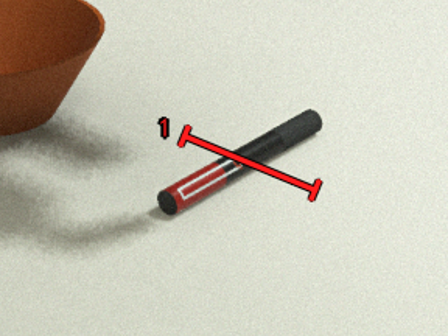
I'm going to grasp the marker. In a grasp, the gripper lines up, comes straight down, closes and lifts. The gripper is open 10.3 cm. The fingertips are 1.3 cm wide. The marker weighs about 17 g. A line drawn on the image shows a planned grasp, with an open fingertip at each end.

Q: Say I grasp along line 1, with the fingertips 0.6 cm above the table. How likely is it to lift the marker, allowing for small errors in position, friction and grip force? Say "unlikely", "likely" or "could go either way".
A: likely
